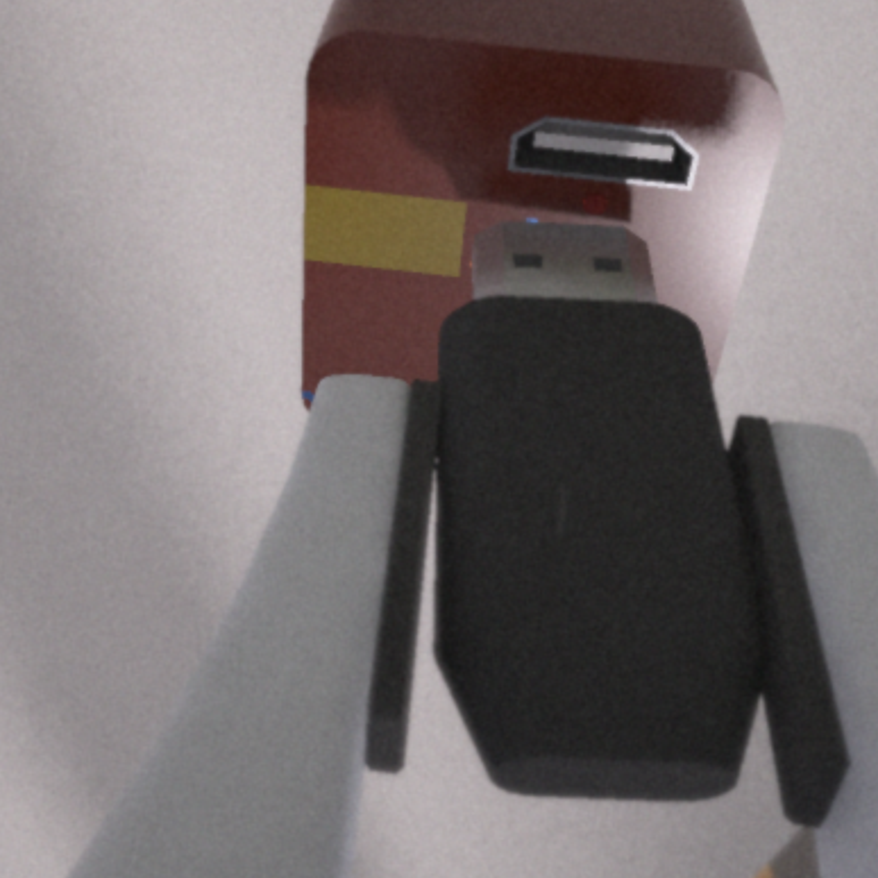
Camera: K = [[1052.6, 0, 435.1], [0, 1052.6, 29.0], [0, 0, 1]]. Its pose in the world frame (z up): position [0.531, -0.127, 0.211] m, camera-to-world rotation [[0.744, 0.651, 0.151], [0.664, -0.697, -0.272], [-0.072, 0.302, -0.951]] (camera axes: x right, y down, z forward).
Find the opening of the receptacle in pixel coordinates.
[604, 152]
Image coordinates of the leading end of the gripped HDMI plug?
[559, 240]
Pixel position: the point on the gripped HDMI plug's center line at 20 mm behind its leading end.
[582, 471]
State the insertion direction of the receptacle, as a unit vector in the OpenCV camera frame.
[0.09, -0.47, 0.88]
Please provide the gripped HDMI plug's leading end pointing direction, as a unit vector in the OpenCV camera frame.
[0.02, -0.61, 0.79]
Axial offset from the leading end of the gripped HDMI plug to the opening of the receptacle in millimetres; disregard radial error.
3.3 mm
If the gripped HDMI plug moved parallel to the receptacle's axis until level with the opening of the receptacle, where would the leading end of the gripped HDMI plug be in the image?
[559, 214]
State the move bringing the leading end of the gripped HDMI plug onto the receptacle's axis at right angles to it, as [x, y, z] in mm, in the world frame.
[-1.8, 7.0, 1.3]
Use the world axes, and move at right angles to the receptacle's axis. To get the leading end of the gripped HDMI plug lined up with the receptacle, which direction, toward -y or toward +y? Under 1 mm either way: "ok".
+y
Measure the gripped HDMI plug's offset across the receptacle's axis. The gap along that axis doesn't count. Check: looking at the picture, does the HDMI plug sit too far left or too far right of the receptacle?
Too far left
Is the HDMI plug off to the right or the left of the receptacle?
It's off to the left.
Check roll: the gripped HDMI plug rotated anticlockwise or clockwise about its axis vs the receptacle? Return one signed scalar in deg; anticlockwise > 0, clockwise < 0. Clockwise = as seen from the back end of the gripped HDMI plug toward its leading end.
1
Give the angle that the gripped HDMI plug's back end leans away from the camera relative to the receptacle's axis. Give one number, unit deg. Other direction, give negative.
9
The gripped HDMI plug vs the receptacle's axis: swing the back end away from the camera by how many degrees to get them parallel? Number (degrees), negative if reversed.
-9
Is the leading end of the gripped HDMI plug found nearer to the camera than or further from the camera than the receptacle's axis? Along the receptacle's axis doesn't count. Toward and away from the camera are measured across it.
Further
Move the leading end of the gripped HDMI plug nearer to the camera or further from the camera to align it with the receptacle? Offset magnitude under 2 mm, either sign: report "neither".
Nearer
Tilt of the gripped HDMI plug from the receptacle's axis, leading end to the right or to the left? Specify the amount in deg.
3° left
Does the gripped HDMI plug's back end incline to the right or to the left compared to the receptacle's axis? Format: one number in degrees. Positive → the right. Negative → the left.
3
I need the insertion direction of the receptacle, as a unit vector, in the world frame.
[-0.11, 0.15, -0.98]
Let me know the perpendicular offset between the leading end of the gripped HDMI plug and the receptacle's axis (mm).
7.3
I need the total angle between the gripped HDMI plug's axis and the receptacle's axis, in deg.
10
